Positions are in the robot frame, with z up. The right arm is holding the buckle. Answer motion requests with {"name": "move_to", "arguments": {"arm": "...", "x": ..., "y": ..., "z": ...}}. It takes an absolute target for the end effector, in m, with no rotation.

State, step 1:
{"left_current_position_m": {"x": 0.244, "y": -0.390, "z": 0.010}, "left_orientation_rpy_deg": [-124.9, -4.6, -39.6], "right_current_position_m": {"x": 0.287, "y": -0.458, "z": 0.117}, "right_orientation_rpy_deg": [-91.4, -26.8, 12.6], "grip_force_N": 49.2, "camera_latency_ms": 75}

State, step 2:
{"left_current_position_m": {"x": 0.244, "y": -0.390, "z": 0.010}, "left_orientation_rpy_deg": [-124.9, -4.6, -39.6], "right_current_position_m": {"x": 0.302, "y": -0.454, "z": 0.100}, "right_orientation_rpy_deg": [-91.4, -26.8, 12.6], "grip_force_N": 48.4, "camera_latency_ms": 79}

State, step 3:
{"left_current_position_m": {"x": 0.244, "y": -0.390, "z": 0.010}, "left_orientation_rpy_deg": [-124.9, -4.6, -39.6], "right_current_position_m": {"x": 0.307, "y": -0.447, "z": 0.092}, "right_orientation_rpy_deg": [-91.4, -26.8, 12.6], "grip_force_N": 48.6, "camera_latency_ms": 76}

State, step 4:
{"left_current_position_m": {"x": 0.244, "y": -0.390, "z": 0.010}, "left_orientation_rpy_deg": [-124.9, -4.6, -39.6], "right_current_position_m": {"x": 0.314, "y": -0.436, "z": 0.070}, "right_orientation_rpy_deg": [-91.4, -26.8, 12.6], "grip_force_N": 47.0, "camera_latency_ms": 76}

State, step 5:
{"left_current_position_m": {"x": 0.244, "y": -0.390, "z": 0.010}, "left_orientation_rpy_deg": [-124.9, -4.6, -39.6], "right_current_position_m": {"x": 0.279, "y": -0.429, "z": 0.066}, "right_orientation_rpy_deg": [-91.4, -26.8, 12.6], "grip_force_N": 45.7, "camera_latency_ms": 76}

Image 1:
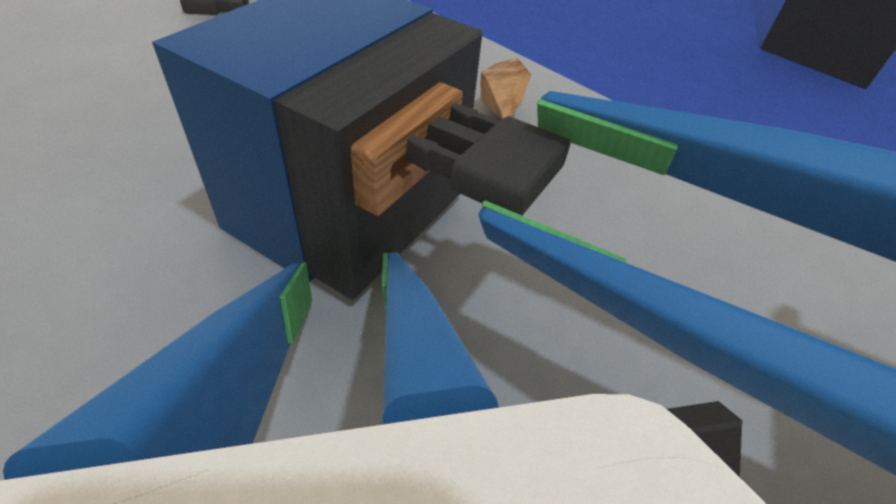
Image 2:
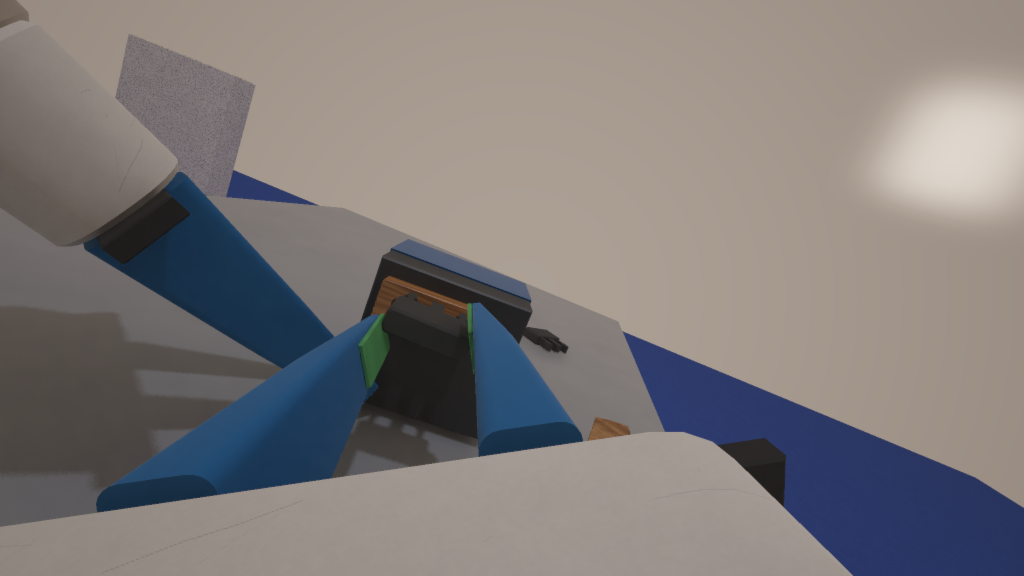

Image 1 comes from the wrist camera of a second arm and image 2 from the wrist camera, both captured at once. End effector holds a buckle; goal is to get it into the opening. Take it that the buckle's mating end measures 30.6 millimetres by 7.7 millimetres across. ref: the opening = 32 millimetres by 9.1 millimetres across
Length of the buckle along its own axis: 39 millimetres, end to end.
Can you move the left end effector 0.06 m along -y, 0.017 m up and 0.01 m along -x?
{"name": "move_to", "arguments": {"arm": "left", "x": 0.234, "y": -0.450, "z": 0.027}}
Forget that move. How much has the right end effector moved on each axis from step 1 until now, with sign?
{"x": -0.008, "y": 0.029, "z": -0.051}
